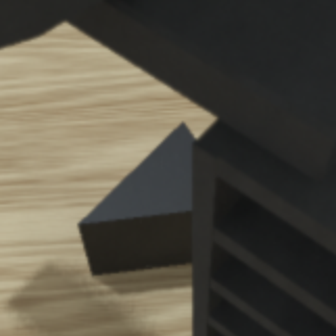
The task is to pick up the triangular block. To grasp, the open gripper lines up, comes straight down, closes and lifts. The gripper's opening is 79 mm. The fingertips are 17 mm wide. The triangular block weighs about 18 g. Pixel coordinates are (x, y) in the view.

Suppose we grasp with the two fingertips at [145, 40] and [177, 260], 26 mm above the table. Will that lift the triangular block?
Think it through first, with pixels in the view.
Way in: clear.
The fingers overlap it by 5 mm from their tips.
Width at the pads: 29 mm
Once gripped, the pads press on it head-on.
Weight: about 18 g
Center of mass: [169, 211], 3 mm horizontally from the middle of where it's gripped
The pads can hold that.
Answer: Yes.
